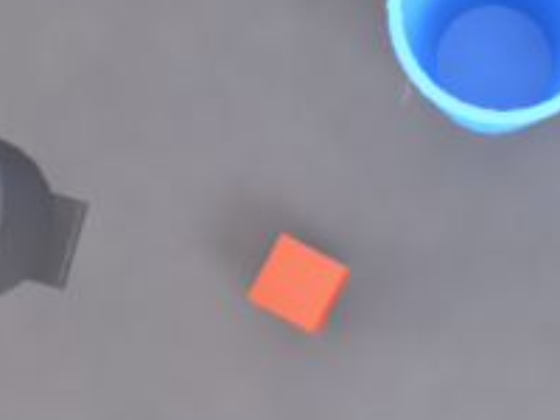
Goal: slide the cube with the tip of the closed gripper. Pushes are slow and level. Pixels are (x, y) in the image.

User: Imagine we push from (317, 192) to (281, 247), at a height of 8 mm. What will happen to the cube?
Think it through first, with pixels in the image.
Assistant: In the image, it goes mostly down.
The center of mass is at (300, 284).
The push's line passes left of the center of mass.
Pushing down, left of the center of mass, turns it counterclockwise.
Answer: It slides, and turns counterclockwise by about 15° (seen from above).
